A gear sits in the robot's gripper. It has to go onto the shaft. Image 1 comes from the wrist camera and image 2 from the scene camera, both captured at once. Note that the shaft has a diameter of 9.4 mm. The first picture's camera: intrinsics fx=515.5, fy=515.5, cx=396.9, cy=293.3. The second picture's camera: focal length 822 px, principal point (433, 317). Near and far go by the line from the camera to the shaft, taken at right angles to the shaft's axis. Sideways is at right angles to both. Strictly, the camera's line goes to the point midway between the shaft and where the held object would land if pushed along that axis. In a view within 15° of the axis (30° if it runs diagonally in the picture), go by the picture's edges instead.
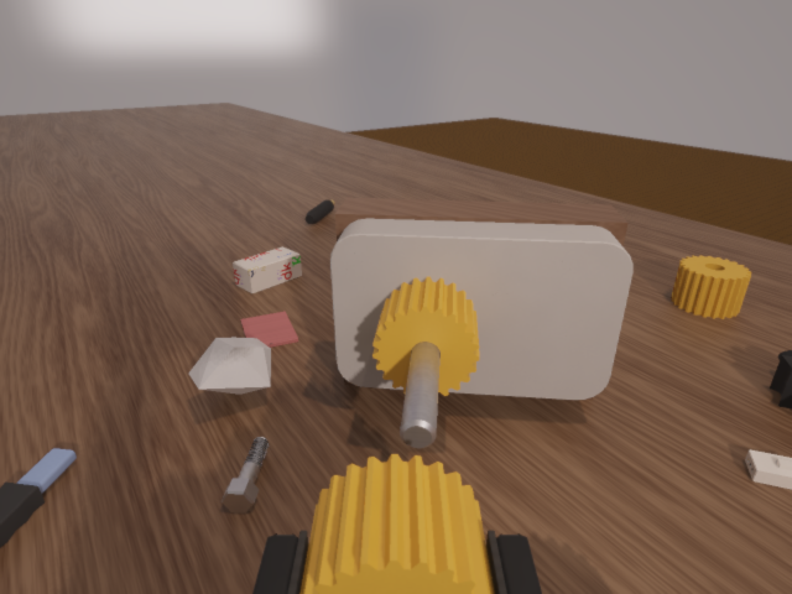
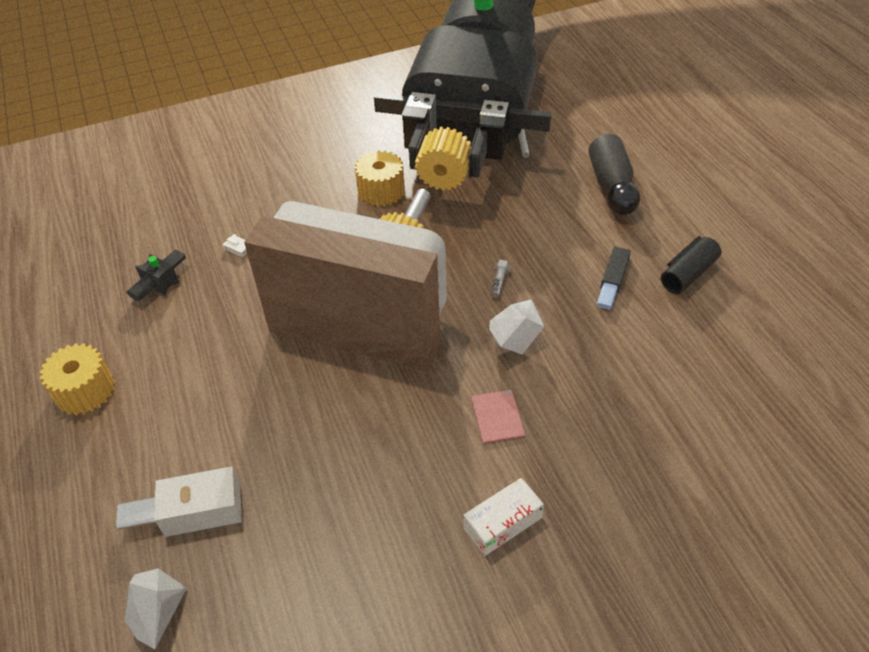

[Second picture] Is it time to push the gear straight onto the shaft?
No. Tilt the gear's back end 5° right and 2° toward the camera, pivoting on its leading end. Move the gear 2 mm left and 1 mm away from the camera. Then guide it straight on.
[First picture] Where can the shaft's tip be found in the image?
(417, 437)
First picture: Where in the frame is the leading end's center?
(397, 516)
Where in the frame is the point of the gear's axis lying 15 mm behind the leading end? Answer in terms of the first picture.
(397, 582)
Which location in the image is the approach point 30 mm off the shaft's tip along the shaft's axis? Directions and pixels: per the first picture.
(408, 537)
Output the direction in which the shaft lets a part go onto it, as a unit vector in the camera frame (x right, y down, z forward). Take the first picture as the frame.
[0.10, -0.43, 0.90]
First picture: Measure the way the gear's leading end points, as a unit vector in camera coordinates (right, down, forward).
[0.00, -0.43, 0.90]
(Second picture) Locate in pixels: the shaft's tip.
(424, 193)
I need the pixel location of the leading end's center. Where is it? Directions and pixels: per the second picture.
(440, 170)
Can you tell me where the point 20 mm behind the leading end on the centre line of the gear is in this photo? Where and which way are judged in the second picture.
(446, 151)
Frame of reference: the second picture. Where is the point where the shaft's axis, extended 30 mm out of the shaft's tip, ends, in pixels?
(438, 165)
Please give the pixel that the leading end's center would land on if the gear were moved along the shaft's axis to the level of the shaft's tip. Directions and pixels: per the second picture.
(427, 194)
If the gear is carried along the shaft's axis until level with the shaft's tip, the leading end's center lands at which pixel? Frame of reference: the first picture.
(407, 435)
